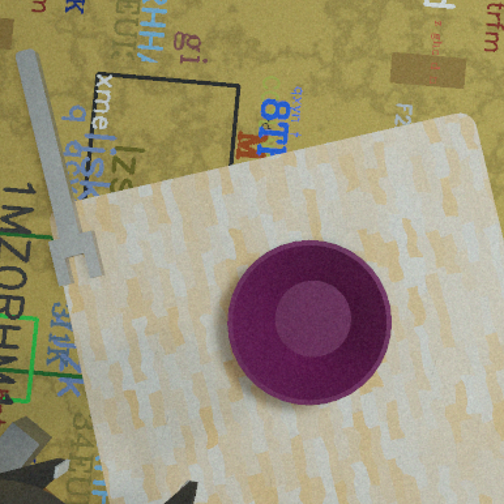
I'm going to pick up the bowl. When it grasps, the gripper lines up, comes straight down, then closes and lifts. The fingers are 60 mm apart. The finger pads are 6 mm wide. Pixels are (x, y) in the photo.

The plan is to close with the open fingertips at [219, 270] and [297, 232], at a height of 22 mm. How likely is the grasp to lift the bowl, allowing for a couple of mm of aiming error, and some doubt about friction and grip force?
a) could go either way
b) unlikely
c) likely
b
